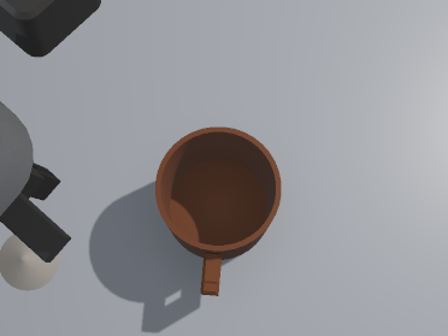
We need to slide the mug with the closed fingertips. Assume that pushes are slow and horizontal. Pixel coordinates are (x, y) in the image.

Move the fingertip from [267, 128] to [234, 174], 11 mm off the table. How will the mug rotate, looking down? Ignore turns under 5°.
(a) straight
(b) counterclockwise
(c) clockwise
a
